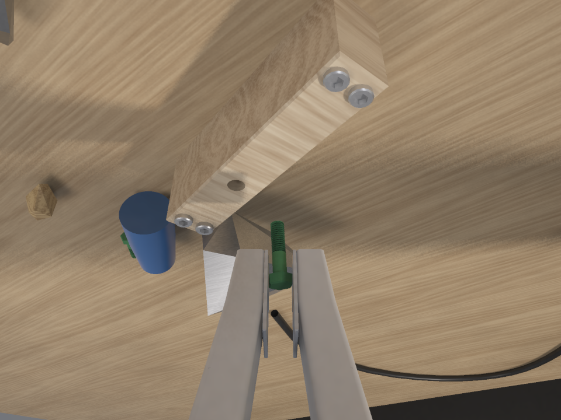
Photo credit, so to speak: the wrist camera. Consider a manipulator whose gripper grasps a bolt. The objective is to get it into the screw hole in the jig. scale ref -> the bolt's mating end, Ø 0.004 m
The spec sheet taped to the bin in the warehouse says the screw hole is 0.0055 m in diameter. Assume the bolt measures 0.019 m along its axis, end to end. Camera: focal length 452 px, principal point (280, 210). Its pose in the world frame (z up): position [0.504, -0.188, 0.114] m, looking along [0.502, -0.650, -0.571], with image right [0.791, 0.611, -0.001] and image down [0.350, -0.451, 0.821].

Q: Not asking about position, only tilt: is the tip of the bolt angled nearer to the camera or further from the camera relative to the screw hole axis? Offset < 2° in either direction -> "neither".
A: nearer
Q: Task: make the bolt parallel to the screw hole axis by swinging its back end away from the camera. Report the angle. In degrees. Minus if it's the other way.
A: -6
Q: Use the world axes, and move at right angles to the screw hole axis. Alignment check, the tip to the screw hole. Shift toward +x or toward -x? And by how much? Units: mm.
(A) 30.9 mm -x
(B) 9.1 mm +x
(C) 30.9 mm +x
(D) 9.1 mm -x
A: D
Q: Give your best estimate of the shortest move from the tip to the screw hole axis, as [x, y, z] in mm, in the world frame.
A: [-9.1, -8.9, 0.0]
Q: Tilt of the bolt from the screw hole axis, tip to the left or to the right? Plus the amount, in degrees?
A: left, 4°
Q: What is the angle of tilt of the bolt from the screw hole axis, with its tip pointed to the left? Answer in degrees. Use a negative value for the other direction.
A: +4
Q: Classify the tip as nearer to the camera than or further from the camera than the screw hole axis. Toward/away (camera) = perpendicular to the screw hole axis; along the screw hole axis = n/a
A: nearer
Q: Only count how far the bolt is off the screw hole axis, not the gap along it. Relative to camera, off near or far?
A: Near
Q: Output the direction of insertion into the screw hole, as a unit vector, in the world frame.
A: [0.00, 0.00, -1.00]
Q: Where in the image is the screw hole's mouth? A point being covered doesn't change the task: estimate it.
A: (236, 185)
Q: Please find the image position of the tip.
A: (277, 223)
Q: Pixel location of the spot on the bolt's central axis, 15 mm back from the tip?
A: (279, 272)
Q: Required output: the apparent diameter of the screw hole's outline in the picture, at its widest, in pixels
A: 18 px
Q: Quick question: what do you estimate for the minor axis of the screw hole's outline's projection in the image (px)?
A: 11 px
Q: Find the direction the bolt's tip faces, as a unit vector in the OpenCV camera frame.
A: [-0.05, -0.87, 0.48]
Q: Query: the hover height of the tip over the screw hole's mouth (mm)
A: 15.0 mm
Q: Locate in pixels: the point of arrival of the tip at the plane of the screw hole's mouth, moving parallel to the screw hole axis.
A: (277, 182)
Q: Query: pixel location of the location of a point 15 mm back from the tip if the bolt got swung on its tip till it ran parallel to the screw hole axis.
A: (276, 270)
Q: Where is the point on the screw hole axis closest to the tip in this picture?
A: (233, 226)
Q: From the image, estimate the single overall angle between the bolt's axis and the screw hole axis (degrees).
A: 7°
